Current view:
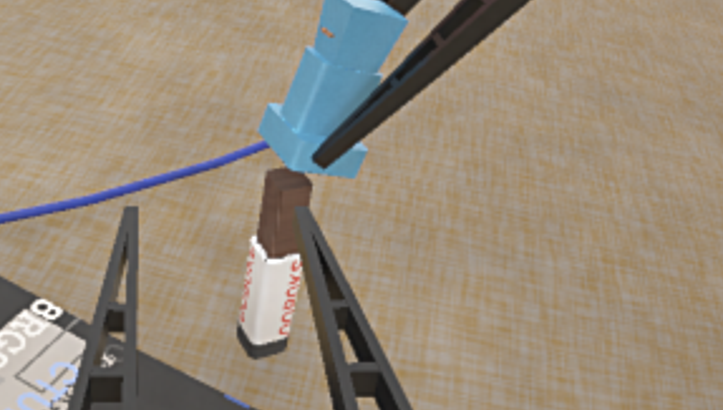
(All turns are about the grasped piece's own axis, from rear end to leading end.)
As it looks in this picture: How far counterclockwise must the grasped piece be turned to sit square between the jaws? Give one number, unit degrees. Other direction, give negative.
-11

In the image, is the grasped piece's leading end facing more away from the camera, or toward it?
away

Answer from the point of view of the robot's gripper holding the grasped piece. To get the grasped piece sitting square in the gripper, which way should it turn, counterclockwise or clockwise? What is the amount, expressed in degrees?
11 deg clockwise

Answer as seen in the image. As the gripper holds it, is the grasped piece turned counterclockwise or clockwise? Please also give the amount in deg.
11 deg counterclockwise

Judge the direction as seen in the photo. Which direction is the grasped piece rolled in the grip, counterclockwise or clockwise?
counterclockwise
